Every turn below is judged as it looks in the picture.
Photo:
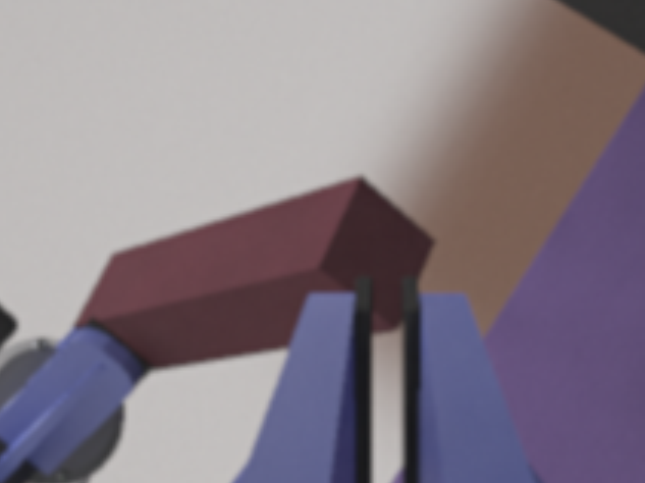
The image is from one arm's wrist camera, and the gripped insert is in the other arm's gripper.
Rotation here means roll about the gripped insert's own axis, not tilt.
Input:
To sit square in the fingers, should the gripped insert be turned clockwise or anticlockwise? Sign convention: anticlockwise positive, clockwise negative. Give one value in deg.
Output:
-12
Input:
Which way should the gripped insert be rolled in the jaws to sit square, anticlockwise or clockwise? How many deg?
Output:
12° clockwise
